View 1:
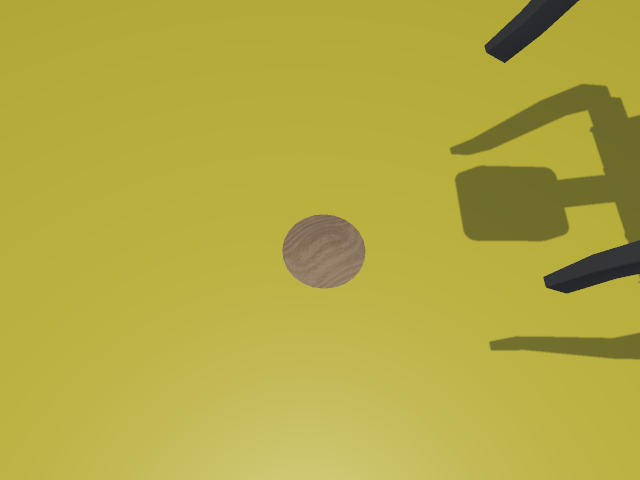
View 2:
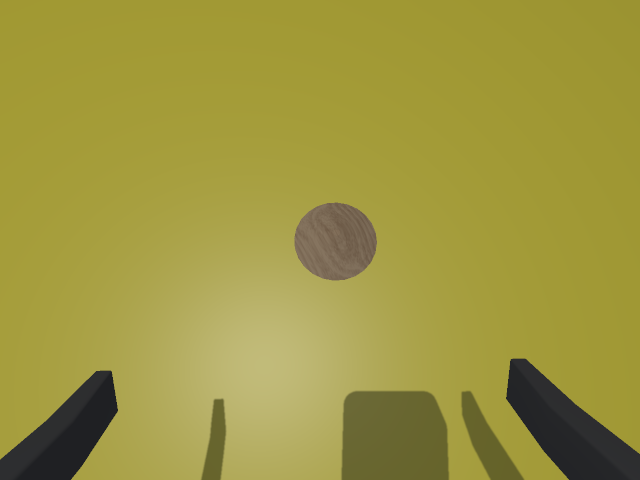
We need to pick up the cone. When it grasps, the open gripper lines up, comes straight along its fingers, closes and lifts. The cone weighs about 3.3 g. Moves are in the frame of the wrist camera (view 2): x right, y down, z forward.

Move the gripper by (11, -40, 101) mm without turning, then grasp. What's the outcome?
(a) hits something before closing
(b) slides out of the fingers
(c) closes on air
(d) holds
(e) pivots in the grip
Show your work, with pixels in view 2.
Open fingertips: (235, 234) and (441, 230)
Their height above the table: 10 mm
Way in: clear.
The fingers overlap it by 3 mm from their tips.
They meet a corner or a slope.
That's too steep for friction to hold.
Answer: b

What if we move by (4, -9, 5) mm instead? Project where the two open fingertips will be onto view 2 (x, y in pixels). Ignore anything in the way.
(140, 351) and (515, 341)

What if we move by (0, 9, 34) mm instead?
(162, 382) and (464, 373)

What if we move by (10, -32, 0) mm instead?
(154, 261) and (547, 252)

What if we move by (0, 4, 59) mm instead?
(186, 350) and (443, 343)

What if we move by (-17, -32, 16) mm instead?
(80, 258) and (424, 250)

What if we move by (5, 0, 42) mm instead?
(185, 349) and (470, 341)
